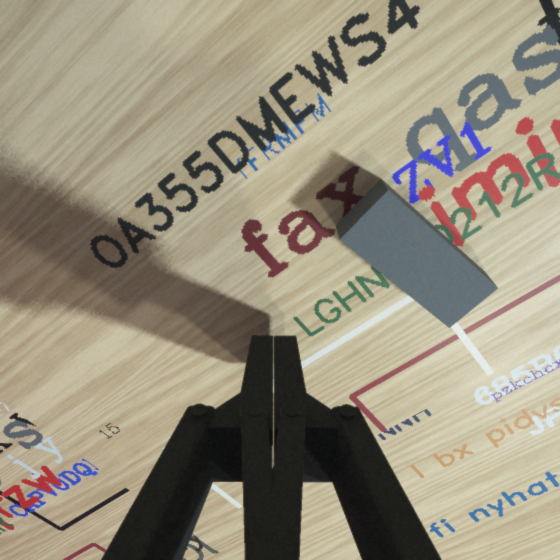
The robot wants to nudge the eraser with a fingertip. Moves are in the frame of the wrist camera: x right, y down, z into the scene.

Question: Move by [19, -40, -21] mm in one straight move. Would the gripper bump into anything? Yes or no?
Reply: Yes
